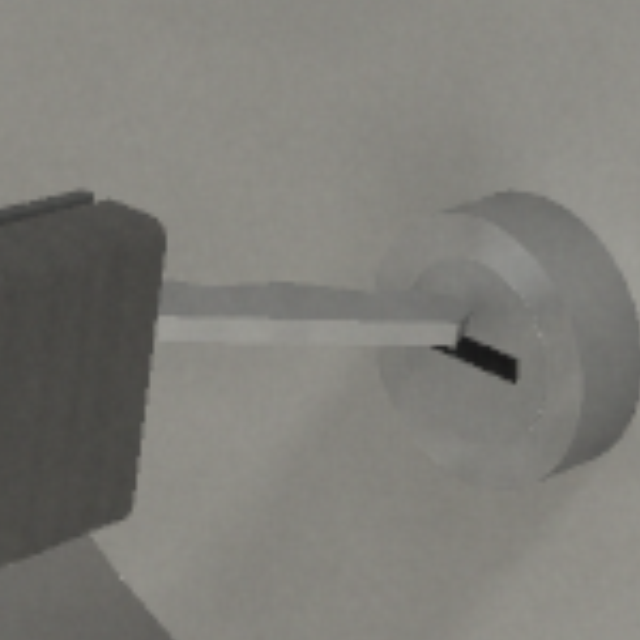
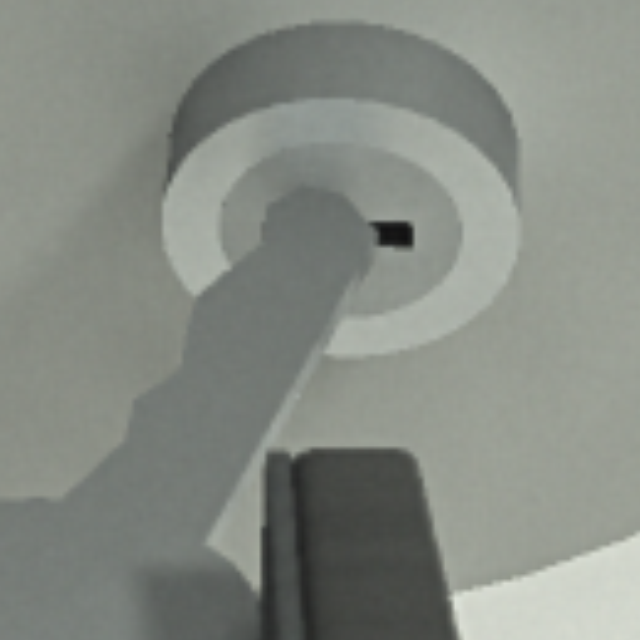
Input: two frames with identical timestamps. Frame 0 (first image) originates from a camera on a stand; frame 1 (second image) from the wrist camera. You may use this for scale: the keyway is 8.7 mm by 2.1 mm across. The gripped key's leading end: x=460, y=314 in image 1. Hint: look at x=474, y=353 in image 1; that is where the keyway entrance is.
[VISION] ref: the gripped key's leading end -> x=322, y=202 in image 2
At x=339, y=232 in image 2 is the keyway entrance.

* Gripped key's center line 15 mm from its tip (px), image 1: x=284, y=309
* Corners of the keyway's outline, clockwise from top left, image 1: x=432, y=320, x=519, y=359, x=517, y=385, x=430, y=346
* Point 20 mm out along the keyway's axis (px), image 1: x=279, y=426
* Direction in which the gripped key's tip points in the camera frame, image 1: [0.78, -0.03, 0.63]
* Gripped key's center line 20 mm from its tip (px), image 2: x=210, y=391
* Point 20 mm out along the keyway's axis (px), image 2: x=326, y=487
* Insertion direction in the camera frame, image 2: [0.09, -0.65, 0.75]
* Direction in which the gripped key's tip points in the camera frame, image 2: [0.36, -0.46, 0.81]
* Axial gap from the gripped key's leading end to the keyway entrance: 0.7 mm
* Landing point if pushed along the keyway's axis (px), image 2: x=322, y=195
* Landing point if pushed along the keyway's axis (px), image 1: x=466, y=311
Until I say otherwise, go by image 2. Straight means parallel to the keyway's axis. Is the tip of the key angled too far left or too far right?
Too far right
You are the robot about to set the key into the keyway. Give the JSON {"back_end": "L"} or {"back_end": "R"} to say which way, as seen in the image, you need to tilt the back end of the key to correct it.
{"back_end": "R"}
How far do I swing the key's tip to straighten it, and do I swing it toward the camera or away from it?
11°, toward the camera
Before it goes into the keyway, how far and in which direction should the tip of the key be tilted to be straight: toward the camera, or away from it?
11° toward the camera
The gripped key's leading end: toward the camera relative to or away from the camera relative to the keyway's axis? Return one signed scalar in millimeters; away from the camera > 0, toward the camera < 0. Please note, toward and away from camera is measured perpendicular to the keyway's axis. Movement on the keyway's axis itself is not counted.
-2.9
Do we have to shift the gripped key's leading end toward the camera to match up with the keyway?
No
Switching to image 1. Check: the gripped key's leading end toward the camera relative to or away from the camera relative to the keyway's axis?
Toward
